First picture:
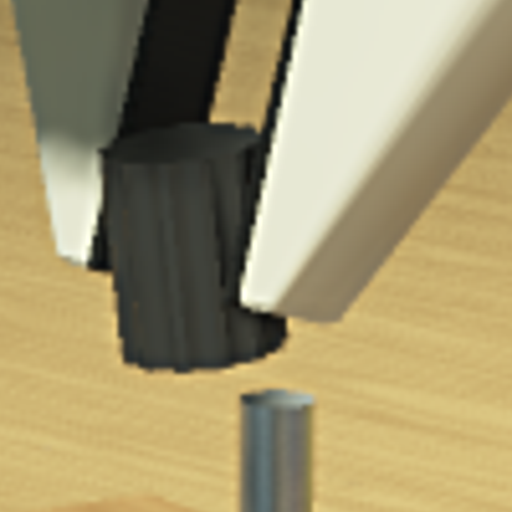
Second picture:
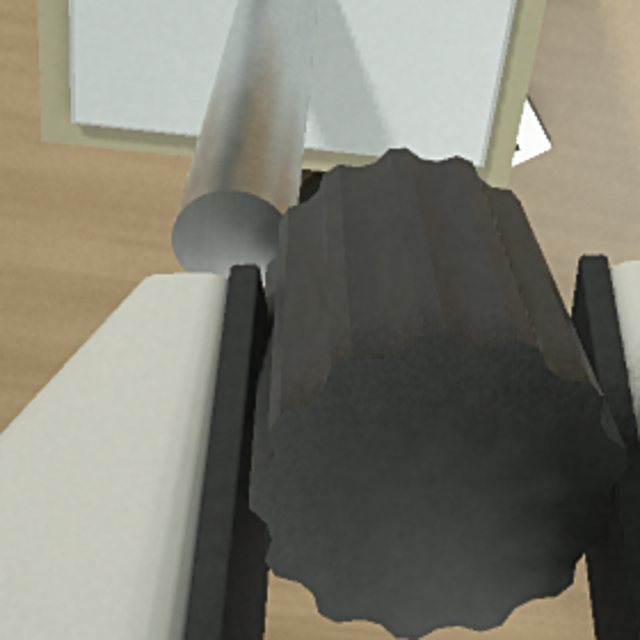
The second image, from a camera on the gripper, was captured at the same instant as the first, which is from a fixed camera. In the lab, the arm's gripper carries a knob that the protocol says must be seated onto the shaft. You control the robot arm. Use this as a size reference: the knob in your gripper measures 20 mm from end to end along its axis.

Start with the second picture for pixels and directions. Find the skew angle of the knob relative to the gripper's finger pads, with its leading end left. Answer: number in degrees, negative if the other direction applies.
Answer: 5
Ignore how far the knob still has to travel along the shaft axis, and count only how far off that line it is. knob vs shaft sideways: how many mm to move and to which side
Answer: 10.1 mm, left
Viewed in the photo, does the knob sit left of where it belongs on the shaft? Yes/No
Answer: No
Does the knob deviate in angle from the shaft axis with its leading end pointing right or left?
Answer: Left
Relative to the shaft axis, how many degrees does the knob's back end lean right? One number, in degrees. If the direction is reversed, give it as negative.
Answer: 2
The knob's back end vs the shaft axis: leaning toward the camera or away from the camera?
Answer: Toward
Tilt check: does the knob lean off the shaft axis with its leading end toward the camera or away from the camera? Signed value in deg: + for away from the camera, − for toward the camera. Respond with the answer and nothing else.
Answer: 7
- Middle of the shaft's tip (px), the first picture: (277, 398)
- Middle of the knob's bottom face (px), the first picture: (204, 349)
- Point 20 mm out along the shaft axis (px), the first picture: (280, 183)
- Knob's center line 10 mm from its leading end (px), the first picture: (193, 245)
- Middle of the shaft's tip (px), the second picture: (232, 242)
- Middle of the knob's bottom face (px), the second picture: (405, 275)
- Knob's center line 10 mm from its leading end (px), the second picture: (421, 370)
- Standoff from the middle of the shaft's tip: 2.9 mm
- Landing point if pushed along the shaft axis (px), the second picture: (403, 248)
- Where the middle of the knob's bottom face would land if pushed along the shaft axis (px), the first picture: (204, 379)
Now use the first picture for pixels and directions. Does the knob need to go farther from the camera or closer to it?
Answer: Closer to the camera, by 7.5 mm.
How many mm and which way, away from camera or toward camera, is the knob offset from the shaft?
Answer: 7.5 mm away from the camera.
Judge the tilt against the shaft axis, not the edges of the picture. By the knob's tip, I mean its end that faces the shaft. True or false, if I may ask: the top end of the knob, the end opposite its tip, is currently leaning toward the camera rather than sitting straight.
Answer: True
